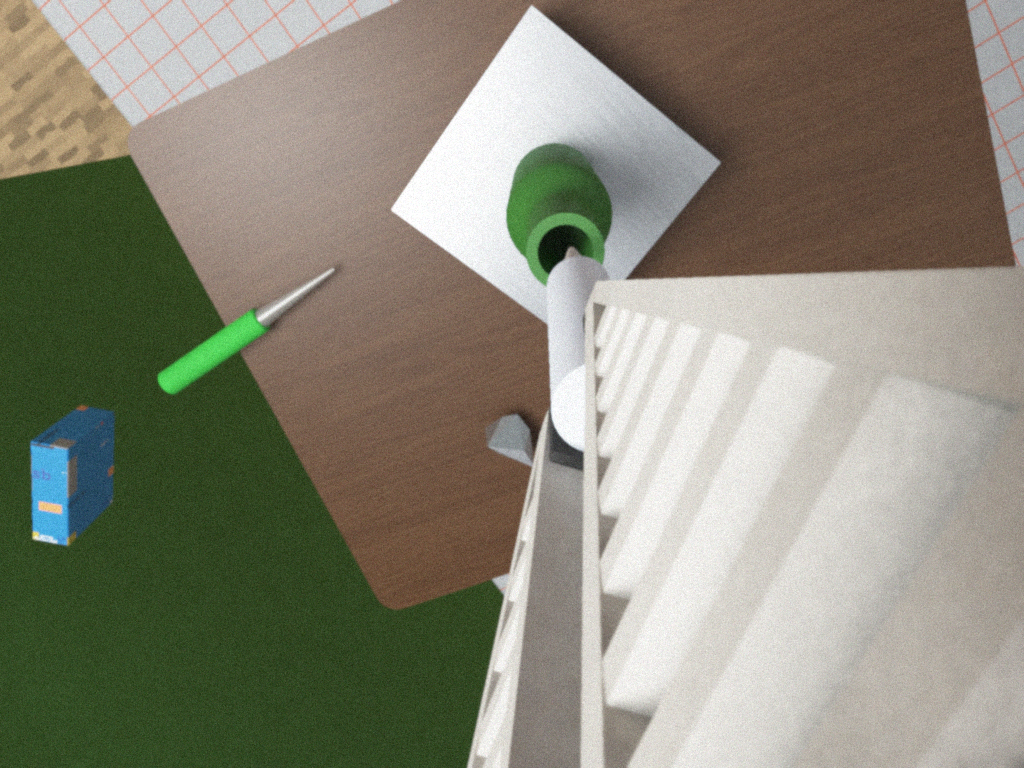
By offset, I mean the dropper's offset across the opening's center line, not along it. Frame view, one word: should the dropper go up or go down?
down
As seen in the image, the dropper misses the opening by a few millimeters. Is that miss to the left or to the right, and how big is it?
To the right, 1.4 mm
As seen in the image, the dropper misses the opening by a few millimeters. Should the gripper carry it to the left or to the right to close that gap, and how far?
To the left, 1.4 mm
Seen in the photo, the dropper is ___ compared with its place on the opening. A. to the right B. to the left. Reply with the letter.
A
